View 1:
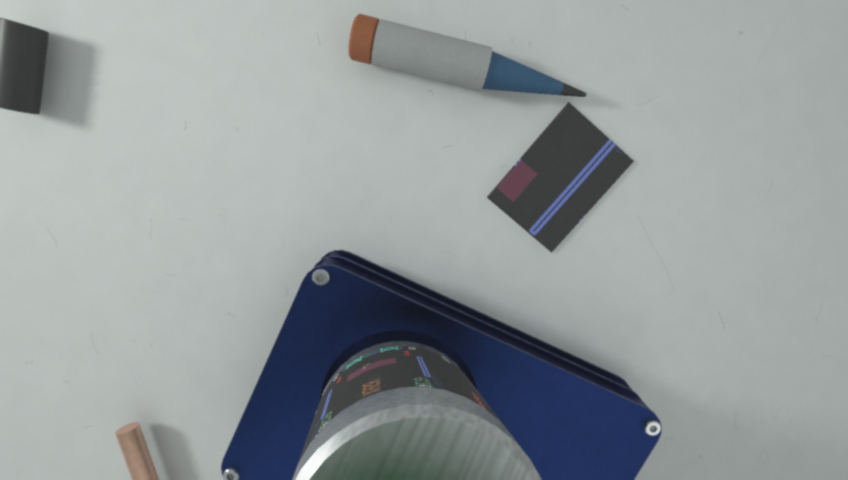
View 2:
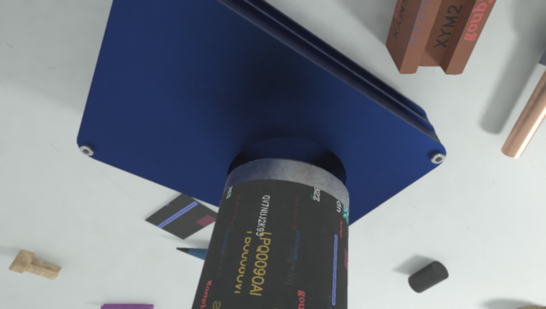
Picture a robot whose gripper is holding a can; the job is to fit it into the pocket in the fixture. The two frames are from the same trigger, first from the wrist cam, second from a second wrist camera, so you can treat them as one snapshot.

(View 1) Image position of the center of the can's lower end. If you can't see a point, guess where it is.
(398, 421)
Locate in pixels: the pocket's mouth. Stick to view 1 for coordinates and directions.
(399, 405)
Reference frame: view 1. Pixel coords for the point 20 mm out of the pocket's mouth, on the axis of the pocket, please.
(396, 436)
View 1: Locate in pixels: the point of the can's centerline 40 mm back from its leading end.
(406, 471)
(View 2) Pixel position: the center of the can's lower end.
(286, 190)
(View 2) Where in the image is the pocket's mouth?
(286, 182)
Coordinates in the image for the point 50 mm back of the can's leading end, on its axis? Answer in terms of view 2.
(270, 304)
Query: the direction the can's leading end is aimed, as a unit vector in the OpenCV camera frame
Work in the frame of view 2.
[0.16, -0.81, 0.57]
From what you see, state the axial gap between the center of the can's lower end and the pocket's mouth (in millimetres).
7.1 mm
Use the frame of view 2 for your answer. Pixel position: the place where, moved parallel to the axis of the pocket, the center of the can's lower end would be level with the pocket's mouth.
(286, 179)
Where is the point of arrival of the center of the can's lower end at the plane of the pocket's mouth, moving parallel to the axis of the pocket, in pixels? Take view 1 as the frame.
(399, 410)
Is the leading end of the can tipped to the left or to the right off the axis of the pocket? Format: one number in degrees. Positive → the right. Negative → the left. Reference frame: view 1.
-5
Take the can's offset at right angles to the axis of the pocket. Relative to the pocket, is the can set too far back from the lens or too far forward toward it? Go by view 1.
Too far back from the lens, 2.0 mm.
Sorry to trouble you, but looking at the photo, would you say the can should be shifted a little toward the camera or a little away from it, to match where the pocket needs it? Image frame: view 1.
toward
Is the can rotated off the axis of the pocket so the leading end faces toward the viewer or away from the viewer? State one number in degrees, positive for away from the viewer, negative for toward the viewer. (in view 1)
12
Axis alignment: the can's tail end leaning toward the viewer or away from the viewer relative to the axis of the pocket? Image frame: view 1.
Toward
